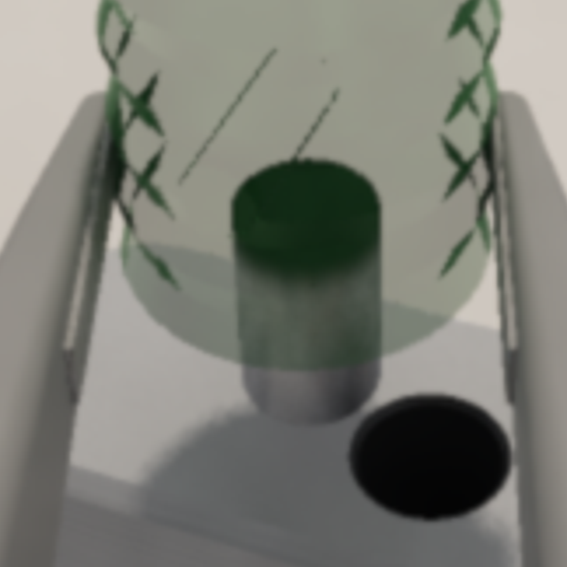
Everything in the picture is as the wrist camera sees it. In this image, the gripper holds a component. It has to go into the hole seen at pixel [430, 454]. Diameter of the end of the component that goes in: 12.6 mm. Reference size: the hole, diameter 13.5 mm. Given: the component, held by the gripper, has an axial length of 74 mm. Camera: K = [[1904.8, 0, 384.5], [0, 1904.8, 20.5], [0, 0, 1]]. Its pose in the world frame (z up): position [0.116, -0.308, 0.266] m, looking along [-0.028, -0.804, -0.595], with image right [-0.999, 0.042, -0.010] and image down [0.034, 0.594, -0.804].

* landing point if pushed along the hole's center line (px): (314, 433)
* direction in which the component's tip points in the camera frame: [0.00, 0.80, 0.59]
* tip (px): (311, 375)
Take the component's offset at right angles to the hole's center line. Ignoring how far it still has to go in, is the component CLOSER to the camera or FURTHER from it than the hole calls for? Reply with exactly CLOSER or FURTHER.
FURTHER
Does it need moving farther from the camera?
No.
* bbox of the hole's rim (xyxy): [356, 399, 504, 514]
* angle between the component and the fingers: 90°
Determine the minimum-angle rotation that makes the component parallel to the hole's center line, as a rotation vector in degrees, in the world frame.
[0, 1, 0]
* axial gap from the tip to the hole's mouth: 7.8 mm
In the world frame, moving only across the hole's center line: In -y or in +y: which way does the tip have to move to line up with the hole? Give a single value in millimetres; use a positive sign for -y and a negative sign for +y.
-3.1
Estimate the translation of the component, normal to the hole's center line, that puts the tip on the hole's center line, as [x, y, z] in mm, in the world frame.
[-10.6, 3.1, 0.0]
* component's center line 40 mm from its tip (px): (299, 17)
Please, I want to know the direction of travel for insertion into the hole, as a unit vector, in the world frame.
[0.00, 0.00, -1.00]
